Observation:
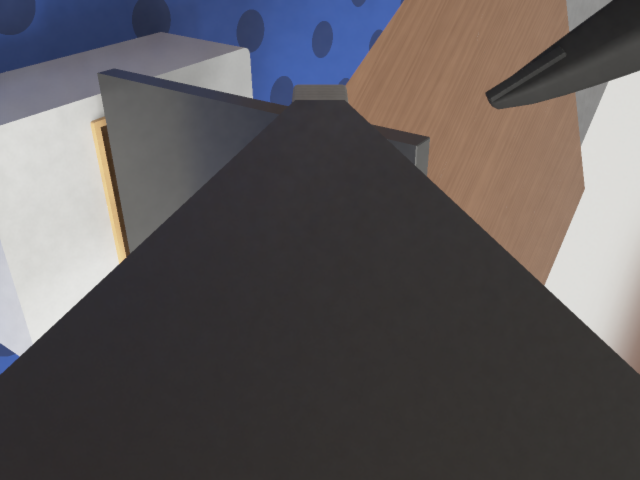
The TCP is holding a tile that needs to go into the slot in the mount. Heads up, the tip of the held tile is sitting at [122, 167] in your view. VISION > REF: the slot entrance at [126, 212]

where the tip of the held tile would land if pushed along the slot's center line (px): [116, 165]
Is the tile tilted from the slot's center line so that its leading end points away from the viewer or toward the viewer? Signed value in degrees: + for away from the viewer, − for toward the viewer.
0
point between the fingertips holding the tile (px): [320, 231]
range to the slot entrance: 19.5 cm
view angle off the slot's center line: 43°
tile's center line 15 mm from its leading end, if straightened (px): [159, 181]
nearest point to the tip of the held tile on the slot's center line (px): [132, 214]
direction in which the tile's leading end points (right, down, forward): [-0.82, -0.28, 0.51]
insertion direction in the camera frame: [-0.81, -0.29, 0.51]
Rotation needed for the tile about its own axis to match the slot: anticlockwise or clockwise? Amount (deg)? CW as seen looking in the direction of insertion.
1° anticlockwise
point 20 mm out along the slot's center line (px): [173, 232]
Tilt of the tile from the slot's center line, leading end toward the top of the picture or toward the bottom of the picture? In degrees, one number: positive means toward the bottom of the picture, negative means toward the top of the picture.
1
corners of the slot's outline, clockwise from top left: [100, 127], [117, 120], [147, 284], [133, 292]
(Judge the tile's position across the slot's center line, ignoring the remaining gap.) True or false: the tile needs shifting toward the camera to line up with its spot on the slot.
False
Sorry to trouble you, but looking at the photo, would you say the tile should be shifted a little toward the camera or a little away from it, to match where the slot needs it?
away
